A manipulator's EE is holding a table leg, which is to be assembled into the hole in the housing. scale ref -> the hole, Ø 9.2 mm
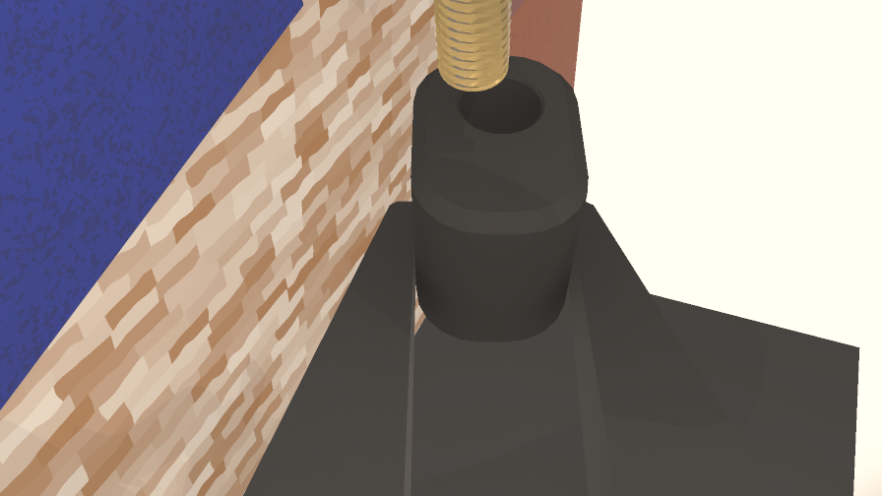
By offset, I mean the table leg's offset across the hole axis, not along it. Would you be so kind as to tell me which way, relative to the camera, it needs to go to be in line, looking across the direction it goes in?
Toward the camera
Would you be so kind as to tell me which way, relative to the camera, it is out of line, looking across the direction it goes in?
Away from the camera
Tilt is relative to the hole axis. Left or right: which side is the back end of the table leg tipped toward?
Left
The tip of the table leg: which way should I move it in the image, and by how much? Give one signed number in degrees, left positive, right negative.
2°
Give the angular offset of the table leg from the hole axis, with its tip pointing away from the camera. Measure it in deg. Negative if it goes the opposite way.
+6
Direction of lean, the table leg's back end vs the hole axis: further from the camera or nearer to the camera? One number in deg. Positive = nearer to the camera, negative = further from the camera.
+6
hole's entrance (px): (500, 102)
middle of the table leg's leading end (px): (473, 67)
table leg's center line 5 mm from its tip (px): (473, 33)
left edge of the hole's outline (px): (459, 100)
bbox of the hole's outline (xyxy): [459, 75, 541, 131]
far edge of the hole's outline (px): (501, 75)
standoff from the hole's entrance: 3.3 mm
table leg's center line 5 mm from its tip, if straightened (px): (474, 29)
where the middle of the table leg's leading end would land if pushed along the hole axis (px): (472, 89)
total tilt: 6°
